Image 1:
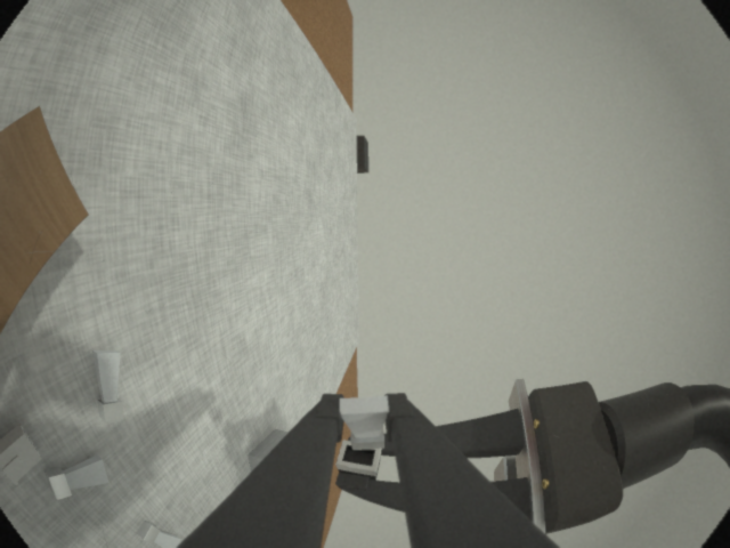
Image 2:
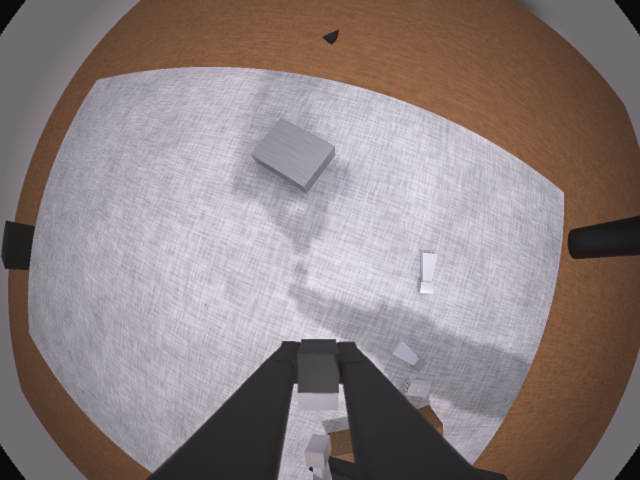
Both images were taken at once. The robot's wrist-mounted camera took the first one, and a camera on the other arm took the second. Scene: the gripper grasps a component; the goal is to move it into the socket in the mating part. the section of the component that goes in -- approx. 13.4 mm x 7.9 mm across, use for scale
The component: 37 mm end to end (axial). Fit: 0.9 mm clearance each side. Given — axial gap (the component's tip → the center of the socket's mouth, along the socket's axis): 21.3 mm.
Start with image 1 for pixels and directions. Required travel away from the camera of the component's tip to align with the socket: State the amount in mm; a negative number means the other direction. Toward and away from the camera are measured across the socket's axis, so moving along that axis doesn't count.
1.3

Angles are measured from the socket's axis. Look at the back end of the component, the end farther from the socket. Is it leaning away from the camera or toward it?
Toward it

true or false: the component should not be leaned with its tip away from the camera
true

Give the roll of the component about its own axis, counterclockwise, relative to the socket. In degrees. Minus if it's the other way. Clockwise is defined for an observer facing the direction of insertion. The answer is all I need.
14.2

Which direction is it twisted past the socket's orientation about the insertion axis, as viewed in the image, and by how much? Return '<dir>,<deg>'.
counterclockwise,14.2

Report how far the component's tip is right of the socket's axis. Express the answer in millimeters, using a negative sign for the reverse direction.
4.7

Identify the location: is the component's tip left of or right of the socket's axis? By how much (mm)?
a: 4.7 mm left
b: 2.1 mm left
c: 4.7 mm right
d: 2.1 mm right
c

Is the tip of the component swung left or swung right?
It's swung right.

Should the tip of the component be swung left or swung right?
It should be swung left.
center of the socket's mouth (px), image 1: (359, 455)
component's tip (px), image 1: (368, 441)
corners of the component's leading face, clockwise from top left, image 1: (353, 434), (382, 432), (383, 448), (353, 449)
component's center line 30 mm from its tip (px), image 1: (364, 414)
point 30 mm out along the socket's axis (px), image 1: (356, 431)
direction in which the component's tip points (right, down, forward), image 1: [0.05, 0.82, 0.58]
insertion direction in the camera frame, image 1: [0.02, 0.86, 0.52]
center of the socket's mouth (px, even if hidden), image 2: (318, 398)
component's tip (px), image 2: (317, 443)
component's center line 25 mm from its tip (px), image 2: (321, 477)
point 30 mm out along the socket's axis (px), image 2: (317, 449)
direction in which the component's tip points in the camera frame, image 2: [-0.07, -0.99, 0.14]
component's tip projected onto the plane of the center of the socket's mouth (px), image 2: (318, 404)
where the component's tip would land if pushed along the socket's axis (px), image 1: (368, 457)

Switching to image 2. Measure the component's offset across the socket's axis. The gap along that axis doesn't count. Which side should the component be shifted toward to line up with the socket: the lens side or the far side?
the far side

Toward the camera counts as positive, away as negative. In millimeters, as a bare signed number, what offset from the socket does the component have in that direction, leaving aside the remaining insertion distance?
4.9
